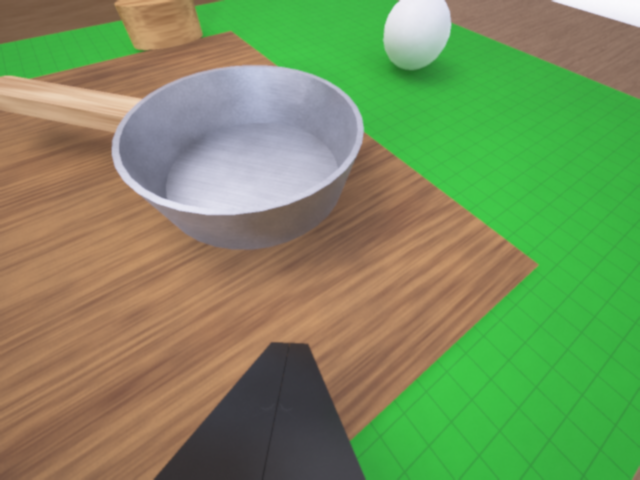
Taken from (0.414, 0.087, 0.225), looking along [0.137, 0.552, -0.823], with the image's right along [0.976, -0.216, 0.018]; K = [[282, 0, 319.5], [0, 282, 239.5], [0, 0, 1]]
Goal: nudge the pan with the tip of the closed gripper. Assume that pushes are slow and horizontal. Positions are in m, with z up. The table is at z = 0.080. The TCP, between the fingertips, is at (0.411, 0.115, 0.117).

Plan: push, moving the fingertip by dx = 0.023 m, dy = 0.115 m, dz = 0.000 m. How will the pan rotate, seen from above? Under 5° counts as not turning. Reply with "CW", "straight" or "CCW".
CCW

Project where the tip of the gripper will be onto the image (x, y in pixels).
(297, 145)

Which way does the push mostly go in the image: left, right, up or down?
up
